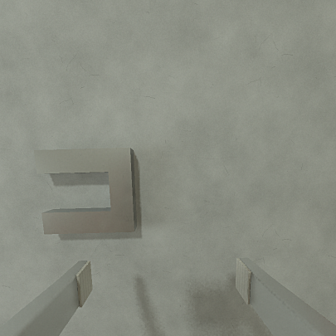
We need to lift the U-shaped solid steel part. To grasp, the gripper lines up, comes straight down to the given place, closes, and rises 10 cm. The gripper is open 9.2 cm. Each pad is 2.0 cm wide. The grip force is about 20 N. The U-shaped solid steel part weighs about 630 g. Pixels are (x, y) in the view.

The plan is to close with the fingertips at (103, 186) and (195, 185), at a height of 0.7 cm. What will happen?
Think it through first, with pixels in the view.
Way in: clear.
The fingers overlap it by 1.0 cm from their tips.
Width at the pads: 2.1 cm
Once gripped, the pads press on it head-on.
Weight: about 630 g
Center of mass: (95, 191), 2.9 cm horizontally from the middle of where it's gripped
The pads can hold that.
Answer: It's held firmly, and lifts cleanly.
